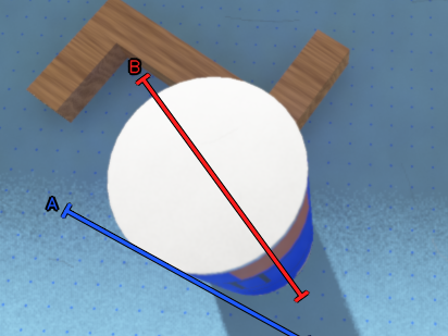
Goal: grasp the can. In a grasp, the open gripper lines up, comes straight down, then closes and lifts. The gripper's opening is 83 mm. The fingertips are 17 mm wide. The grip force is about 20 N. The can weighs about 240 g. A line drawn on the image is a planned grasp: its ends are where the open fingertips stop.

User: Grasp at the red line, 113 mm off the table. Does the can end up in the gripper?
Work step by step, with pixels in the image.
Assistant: Open fingertips: (142, 79) and (301, 296)
Way in: clear.
The fingers overlap it by 21 mm from their tips.
Width at the pads: 52 mm
Once gripped, the pads press on it head-on.
Weight: about 240 g
Center of mass: (238, 211), 1 mm horizontally from the middle of where it's gripped
The pads can hold that.
Answer: Yes.
